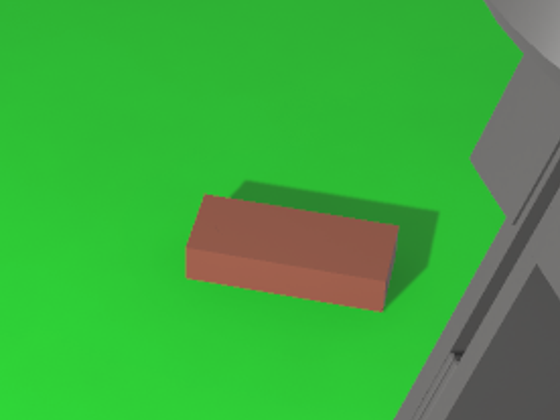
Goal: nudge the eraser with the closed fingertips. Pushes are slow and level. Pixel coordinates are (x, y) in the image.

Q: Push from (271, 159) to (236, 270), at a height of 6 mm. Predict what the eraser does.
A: It slides, and turns counterclockwise by about 40° (seen from above).
